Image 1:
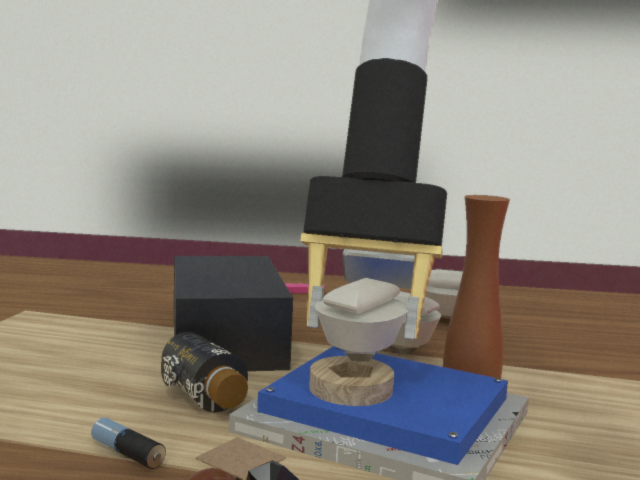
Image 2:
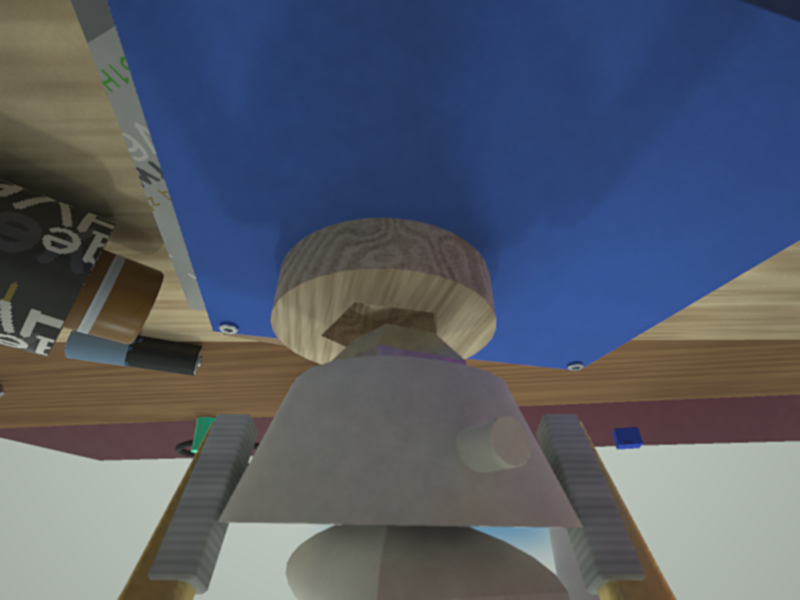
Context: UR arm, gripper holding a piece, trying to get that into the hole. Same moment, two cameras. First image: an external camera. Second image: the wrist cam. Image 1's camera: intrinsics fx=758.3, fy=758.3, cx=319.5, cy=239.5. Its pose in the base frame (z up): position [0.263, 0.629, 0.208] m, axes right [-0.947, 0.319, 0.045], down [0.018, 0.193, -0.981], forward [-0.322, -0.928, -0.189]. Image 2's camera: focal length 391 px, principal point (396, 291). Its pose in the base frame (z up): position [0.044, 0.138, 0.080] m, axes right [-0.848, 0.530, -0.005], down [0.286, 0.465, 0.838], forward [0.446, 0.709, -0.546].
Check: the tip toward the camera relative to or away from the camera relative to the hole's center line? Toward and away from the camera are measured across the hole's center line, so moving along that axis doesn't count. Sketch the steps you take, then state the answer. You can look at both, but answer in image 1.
Image 1: tip at (359, 357), hole at (352, 370)
Image 2: tip at (396, 341), hole at (384, 333)
Let g be the gap along the axis, d the offset away from image 1's camera, and s the offset to the right in image 1
s ≈ 4.4 mm
In image 1 it looks 8.6 mm out along the axis: 0.94 g + 0.35 d = 8.6
In image 2 it looks 1.7 mm out along the axis: 0.89 g - 0.44 d - 0.09 s = 1.7
Solving: g = 6.2 mm, d = 7.8 mm
Final answer: Away

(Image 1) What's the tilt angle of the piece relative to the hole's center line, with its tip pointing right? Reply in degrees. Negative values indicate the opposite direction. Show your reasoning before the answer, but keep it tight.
Tip at (359, 357)
30 mm back along its center line: (361, 312)
If it were straight, that would be at (362, 311)
The difference has a component of 0.7 px left
At about 1.59 px/mm, that's 0.7 / 1.59 = 0.4 mm
Its back end leans asin(0.4 / 30) = 1° that way, so its tip points right
Final answer: 1

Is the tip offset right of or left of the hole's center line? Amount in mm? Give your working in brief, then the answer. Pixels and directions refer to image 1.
Tip at (359, 357), hole at (352, 370)
Gap along the axis ≈ 6.2 mm
Pushed straight in, it lands at (359, 366)
Its miss has a component of 6.9 px right
Scale that way ≈ 1.58 px/mm
Offset = 6.9 / 1.58 = 4.4 mm
Final answer: Right, 4.4 mm

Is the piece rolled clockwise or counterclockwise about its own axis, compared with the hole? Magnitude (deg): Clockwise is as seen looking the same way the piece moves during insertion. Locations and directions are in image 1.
Clockwise, 10 degrees

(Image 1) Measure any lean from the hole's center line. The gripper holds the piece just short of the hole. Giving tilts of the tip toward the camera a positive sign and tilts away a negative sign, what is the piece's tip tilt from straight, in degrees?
-2°

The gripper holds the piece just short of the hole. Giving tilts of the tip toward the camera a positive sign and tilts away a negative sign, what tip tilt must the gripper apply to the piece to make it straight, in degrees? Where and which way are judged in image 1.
+2°
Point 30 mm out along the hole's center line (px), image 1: (354, 324)
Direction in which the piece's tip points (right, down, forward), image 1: [-0.03, 0.97, 0.22]
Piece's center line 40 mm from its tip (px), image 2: (393, 571)
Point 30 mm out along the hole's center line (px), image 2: (380, 469)
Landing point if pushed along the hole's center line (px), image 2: (396, 316)

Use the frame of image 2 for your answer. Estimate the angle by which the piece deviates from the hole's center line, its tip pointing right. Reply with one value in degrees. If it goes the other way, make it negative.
0

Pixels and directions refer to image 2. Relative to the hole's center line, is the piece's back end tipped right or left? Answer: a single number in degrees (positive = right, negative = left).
0

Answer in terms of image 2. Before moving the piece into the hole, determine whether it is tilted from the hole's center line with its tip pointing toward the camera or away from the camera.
Toward

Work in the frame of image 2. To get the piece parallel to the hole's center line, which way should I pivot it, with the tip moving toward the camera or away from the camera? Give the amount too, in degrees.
Away, 2 degrees
